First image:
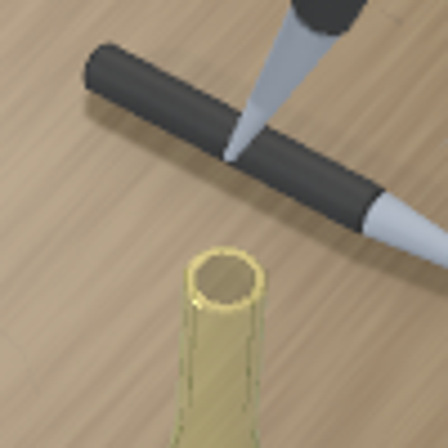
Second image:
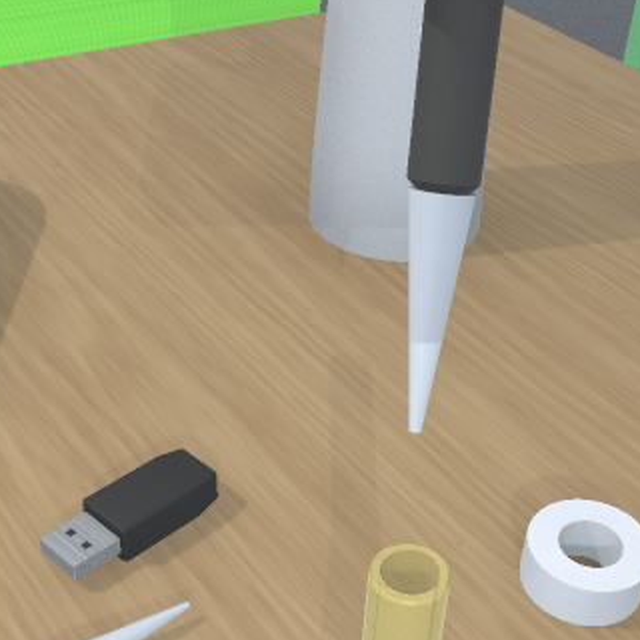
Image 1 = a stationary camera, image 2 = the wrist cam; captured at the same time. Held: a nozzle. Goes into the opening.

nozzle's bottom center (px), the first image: (229, 156)
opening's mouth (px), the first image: (225, 279)
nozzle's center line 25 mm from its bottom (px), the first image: (314, 22)
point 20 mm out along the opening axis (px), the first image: (230, 179)
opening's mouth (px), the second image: (410, 571)
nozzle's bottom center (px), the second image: (414, 430)
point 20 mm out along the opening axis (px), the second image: (425, 450)
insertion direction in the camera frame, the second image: [-0.10, 0.76, 0.64]
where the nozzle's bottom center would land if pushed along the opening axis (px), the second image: (398, 570)
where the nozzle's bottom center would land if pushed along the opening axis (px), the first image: (223, 269)
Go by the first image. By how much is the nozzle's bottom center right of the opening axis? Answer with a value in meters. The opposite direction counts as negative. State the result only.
-0.0003
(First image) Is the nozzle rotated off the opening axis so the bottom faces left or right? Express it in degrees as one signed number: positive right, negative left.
-21
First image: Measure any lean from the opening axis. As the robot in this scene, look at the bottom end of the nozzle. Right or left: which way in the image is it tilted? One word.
left
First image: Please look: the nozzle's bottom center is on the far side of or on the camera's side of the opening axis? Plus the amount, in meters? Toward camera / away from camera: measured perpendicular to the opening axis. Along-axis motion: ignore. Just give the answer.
far side, 0.0014 m
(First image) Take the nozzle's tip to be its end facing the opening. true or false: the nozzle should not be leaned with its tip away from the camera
false
